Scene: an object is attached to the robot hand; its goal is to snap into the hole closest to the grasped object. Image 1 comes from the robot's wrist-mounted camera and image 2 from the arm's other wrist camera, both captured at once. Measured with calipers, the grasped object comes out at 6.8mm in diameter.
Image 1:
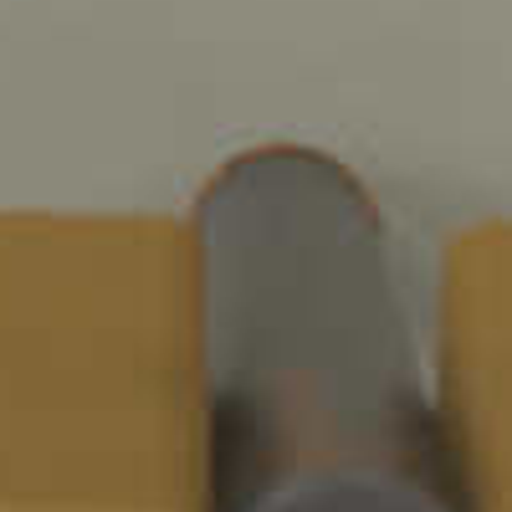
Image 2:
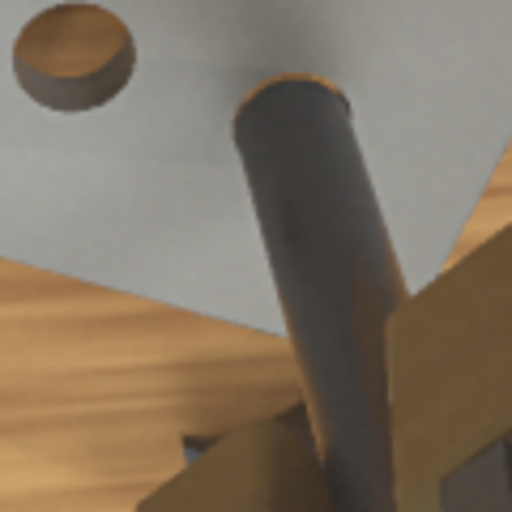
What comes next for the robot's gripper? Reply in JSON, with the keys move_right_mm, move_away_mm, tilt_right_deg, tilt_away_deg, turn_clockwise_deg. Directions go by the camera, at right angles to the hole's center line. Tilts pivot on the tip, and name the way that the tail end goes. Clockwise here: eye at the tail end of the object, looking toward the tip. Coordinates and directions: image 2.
{"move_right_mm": 0.1, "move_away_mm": 0.1, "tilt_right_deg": 0, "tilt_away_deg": 0, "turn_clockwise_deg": 0}
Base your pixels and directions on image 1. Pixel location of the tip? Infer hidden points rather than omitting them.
[283, 246]
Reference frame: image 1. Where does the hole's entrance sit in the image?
[283, 241]
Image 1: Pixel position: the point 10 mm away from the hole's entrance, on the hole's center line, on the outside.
[292, 292]
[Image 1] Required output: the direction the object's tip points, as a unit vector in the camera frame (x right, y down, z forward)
[0.03, -0.17, 0.99]
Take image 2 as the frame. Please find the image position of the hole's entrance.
[292, 125]
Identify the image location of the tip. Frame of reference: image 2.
[291, 125]
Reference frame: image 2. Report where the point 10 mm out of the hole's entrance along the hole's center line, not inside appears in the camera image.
[319, 214]
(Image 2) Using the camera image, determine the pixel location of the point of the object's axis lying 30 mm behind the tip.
[381, 424]
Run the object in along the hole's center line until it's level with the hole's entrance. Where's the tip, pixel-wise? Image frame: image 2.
[291, 124]
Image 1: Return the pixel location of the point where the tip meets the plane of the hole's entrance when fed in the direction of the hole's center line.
[283, 245]
